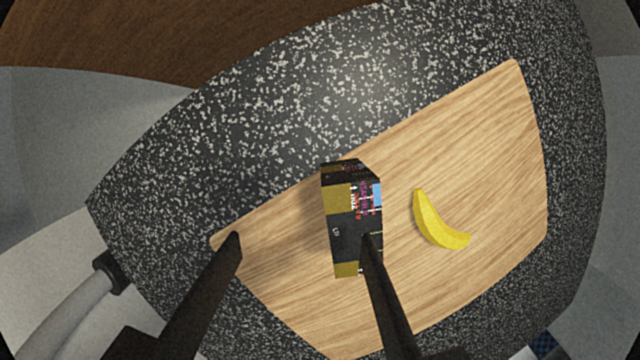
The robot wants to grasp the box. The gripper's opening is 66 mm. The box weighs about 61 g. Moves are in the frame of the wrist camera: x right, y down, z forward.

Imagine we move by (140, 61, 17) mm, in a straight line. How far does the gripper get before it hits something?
All the way
